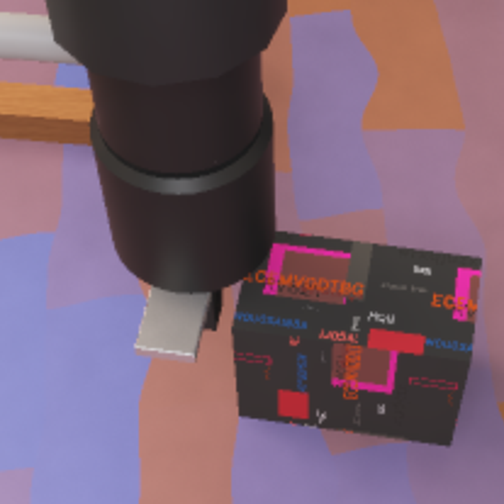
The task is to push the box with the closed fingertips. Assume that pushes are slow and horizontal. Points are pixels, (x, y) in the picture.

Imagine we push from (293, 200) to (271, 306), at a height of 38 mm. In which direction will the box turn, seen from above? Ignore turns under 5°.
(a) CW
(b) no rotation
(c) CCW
c
